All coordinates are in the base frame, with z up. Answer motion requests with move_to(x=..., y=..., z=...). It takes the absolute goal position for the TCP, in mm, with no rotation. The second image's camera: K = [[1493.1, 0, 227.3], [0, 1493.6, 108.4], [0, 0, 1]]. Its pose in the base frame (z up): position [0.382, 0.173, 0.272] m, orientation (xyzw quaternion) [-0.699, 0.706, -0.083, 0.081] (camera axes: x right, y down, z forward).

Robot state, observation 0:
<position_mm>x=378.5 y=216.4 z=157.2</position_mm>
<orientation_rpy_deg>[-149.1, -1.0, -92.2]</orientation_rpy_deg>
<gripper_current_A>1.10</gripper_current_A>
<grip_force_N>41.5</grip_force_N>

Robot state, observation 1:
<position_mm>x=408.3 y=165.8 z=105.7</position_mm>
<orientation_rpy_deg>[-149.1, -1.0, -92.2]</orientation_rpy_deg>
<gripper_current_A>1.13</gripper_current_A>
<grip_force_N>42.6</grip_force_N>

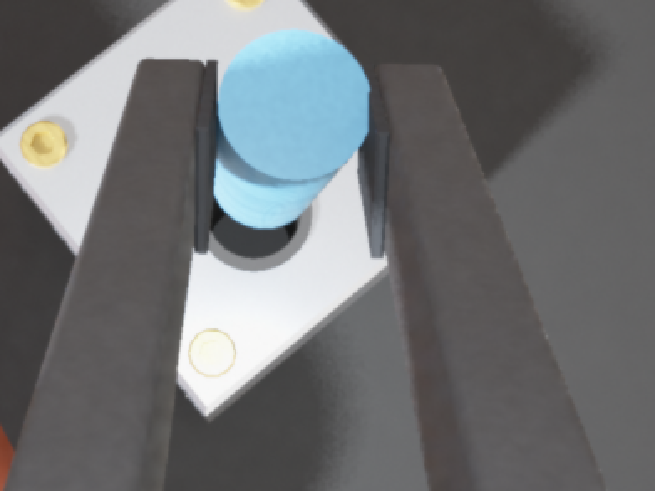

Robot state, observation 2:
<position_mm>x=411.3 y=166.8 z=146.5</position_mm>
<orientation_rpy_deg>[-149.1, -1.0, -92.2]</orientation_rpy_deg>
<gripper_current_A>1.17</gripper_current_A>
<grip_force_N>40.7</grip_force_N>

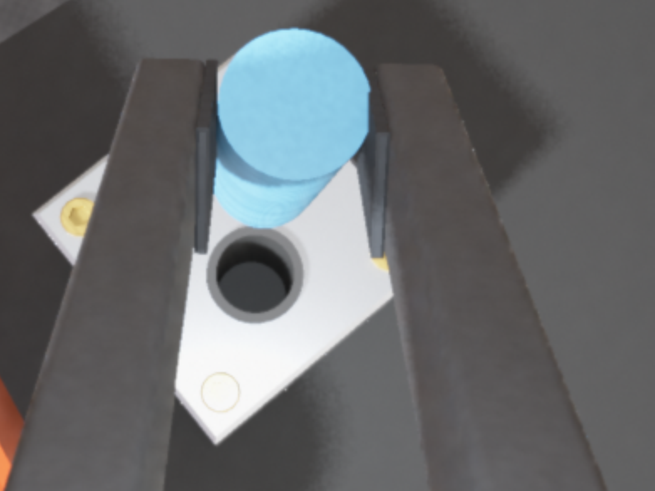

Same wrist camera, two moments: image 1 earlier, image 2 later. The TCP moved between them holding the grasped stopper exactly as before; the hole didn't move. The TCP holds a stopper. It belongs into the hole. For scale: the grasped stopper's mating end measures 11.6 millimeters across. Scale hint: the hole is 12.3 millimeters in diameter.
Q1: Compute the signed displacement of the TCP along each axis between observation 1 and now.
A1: x=3.0 y=1.0 z=40.8
